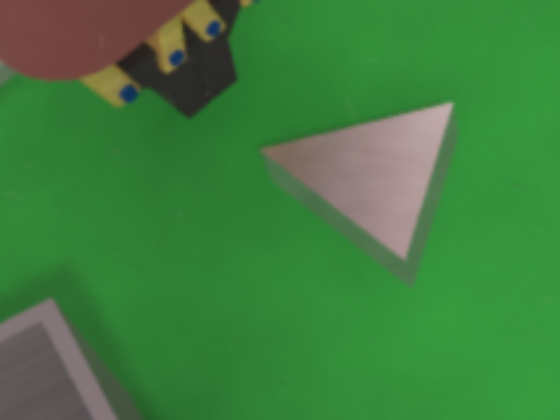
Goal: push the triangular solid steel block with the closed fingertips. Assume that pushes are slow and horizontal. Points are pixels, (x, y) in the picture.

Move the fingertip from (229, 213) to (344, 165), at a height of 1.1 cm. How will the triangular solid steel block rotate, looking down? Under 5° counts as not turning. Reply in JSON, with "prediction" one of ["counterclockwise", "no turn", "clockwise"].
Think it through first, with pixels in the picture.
In the picture, it goes mostly right.
The center of mass is at (377, 184). Projected to the push's height, it's at (375, 177).
The push's line passes above the center of mass.
Pushing right, above the center of mass, turns it clockwise.
Answer: {"prediction": "clockwise"}
